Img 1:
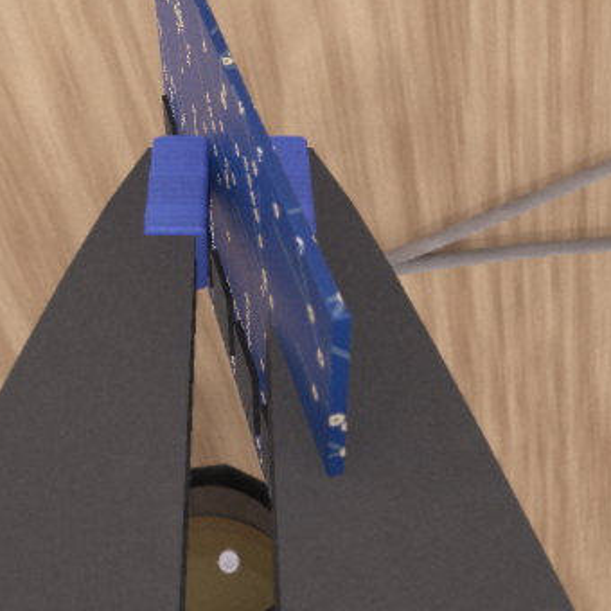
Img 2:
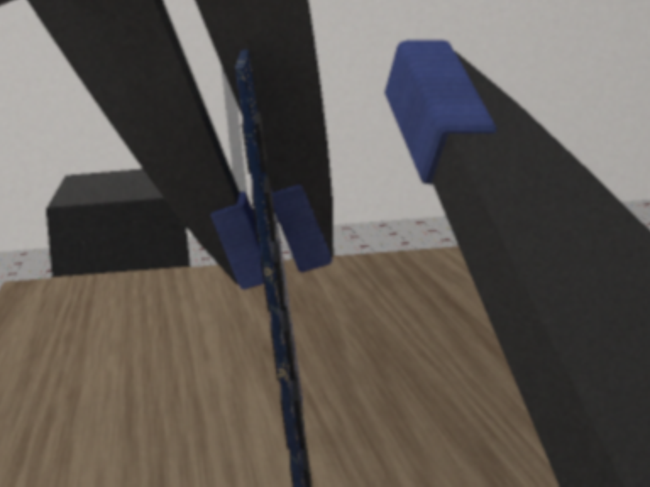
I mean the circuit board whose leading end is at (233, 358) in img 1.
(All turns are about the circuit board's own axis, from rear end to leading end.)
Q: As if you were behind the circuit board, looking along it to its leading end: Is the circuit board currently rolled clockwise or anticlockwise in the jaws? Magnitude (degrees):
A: 14 degrees anticlockwise

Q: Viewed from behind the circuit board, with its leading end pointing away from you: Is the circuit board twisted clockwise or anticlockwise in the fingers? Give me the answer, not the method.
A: anticlockwise

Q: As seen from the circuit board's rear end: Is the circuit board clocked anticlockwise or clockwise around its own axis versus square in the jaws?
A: anticlockwise

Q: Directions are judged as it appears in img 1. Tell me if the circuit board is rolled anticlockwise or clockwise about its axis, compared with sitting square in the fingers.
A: anticlockwise
